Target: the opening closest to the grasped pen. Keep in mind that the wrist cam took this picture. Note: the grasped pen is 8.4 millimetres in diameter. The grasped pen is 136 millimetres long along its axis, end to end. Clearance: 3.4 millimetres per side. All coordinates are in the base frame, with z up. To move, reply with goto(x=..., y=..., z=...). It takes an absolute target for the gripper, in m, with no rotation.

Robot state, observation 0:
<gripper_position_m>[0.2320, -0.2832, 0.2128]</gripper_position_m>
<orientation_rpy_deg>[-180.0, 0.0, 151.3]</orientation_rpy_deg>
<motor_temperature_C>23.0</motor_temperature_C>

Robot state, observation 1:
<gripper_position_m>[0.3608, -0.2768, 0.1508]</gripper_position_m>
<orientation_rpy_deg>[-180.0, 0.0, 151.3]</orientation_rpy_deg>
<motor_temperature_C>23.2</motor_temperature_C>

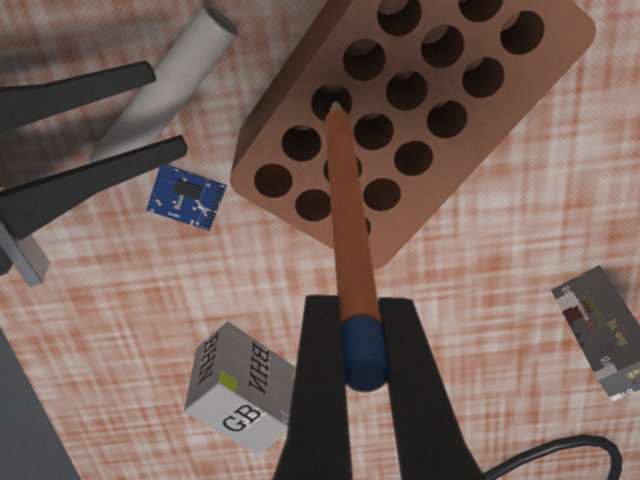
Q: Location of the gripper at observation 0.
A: [0.2320, -0.2832, 0.2128]
